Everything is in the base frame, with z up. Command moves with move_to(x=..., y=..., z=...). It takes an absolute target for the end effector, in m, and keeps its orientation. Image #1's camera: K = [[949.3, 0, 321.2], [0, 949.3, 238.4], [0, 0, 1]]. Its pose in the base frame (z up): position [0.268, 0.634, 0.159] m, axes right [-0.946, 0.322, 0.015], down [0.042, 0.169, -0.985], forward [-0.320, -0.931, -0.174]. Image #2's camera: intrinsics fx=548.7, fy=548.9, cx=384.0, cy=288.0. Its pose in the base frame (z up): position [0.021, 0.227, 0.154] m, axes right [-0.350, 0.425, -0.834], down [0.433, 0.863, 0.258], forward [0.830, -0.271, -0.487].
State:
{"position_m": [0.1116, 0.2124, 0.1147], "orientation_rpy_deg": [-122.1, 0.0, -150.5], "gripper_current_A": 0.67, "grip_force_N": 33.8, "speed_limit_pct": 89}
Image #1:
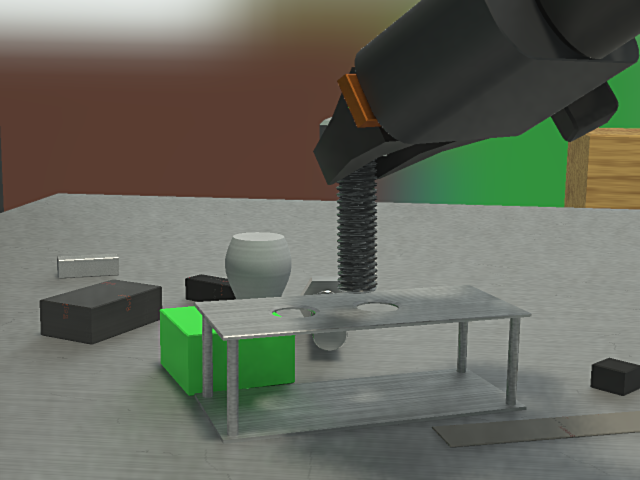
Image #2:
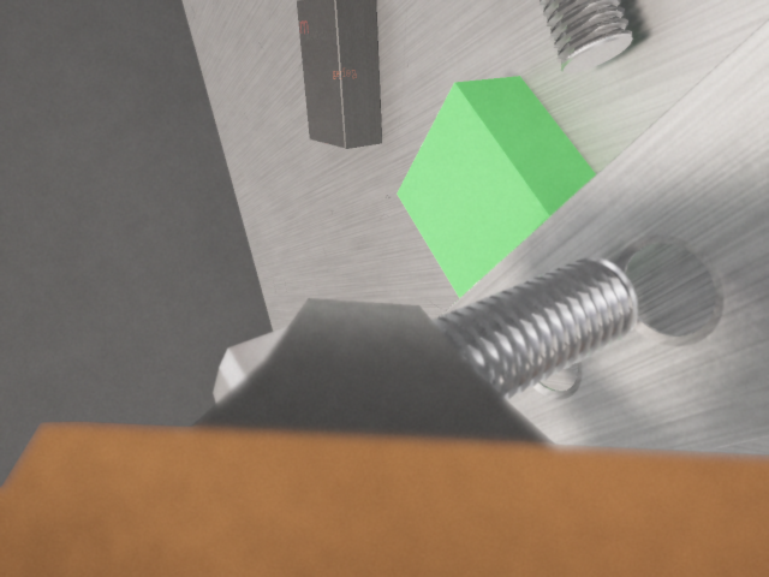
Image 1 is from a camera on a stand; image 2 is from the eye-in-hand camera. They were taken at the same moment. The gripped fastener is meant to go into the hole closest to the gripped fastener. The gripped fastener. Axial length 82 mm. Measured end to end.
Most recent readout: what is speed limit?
89%

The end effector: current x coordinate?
0.1116 m
